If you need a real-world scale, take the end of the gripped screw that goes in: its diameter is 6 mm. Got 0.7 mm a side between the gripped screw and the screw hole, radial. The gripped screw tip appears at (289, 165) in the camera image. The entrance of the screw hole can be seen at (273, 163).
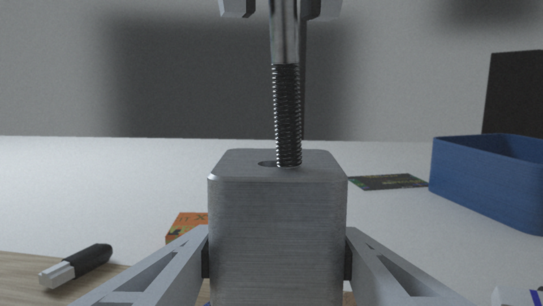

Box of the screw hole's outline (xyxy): [257, 160, 288, 167]
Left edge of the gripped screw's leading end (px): (276, 165)
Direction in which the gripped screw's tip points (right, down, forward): [0.06, 0.96, 0.29]
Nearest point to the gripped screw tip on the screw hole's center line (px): (273, 161)

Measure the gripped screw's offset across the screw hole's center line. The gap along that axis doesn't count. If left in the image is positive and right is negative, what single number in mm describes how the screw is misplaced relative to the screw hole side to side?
-3.8 mm

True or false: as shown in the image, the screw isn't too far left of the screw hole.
True
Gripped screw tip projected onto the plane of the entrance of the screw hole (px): (289, 167)
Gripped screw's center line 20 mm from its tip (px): (285, 76)
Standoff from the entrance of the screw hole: 0.0005 m

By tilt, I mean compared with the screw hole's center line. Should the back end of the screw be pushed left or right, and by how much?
Right, 3°

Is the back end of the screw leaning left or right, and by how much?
Left, 3°

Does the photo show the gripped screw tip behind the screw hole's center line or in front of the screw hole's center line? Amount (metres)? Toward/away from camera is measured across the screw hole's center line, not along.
0.0036 m in front

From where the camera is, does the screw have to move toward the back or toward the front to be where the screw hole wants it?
back
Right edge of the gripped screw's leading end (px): (302, 164)
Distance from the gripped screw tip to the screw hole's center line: 0.0052 m
